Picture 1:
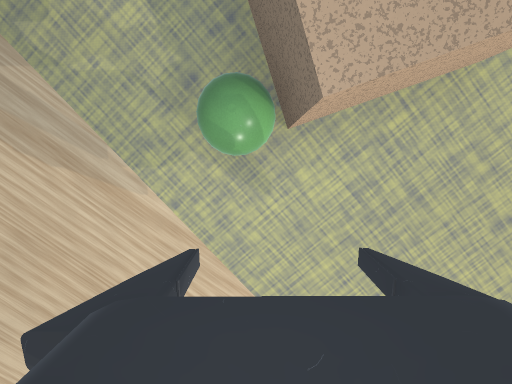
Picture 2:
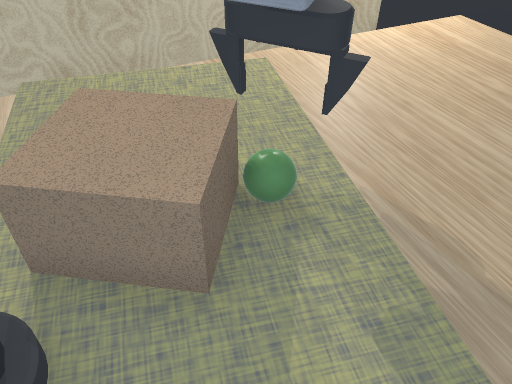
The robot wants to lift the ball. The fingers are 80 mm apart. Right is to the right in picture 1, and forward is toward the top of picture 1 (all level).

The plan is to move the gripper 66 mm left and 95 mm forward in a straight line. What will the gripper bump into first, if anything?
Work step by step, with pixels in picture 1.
Path of the gripper's tip: (278, 256) to (132, 52)
Height above the table: 49 mm to 49 mm
After 76 mm, a finger hits the box at (323, 95).
Answer: The box
